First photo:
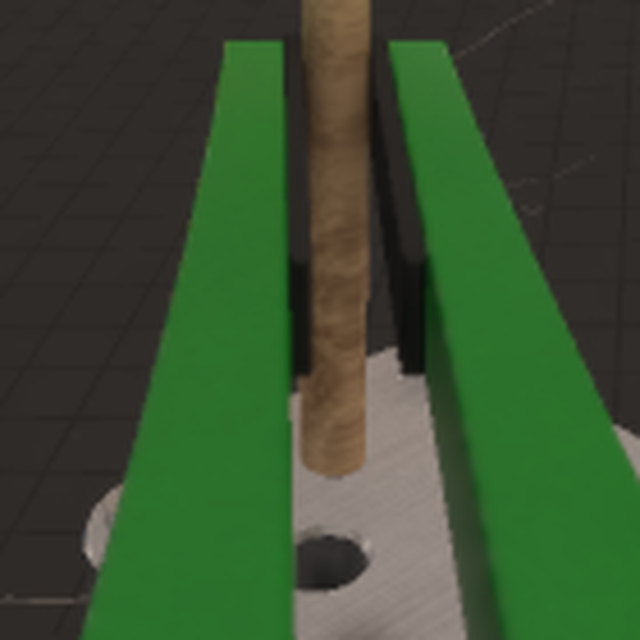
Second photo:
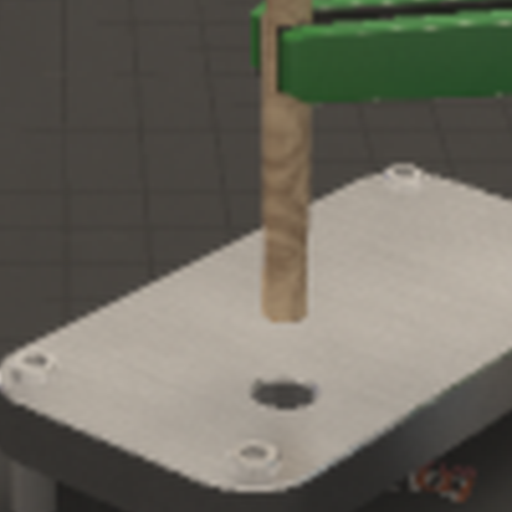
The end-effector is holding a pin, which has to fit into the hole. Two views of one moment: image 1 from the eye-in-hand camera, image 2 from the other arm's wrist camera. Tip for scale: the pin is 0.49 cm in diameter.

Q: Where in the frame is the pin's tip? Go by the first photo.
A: (332, 459)

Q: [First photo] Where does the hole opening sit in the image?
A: (321, 557)

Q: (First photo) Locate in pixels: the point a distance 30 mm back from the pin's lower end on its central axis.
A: (335, 84)

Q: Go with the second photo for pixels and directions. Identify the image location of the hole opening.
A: (284, 391)

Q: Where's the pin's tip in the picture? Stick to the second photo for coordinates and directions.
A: (284, 316)

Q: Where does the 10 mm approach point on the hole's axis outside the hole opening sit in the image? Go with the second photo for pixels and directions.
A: (287, 308)

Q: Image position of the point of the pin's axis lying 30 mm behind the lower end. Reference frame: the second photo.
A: (287, 47)

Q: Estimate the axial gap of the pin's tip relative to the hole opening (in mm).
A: 8.2 mm

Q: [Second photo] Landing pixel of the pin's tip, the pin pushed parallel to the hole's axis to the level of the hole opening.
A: (281, 383)

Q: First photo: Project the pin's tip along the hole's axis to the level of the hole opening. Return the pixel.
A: (345, 557)

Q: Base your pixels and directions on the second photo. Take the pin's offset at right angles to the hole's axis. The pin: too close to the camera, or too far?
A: Too far

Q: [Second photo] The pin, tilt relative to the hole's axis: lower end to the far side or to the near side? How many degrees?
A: Near side, 7 degrees

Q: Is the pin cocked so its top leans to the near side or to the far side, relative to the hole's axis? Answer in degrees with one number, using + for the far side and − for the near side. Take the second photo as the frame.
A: 7
